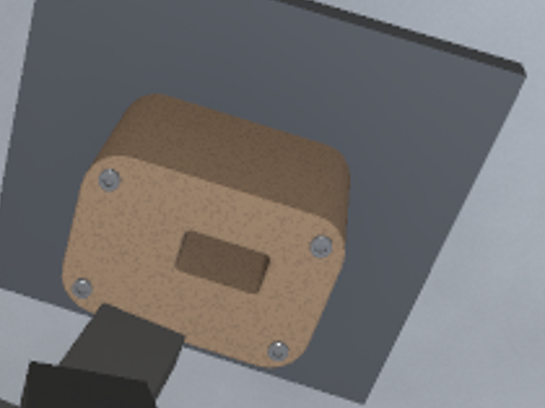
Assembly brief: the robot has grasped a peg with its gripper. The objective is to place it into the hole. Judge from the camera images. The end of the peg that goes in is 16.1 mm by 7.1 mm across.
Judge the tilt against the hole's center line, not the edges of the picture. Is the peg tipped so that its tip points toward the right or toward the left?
Its tip points toward the right.

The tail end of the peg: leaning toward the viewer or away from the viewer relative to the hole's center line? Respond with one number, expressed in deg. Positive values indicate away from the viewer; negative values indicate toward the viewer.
4

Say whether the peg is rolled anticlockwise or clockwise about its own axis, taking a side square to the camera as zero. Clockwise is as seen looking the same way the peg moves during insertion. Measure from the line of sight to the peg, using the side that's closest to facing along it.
anticlockwise

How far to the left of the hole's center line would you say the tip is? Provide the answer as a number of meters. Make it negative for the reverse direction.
0.0105

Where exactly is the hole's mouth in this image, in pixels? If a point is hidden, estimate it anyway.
(221, 263)

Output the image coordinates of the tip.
(140, 332)

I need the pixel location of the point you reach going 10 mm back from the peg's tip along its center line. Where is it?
(122, 361)

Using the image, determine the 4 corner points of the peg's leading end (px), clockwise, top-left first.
(105, 303), (184, 334), (174, 361), (97, 330)

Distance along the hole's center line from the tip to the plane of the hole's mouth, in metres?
0.0359 m

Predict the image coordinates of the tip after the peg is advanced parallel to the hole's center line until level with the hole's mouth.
(172, 249)

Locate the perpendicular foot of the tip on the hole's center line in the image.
(196, 349)
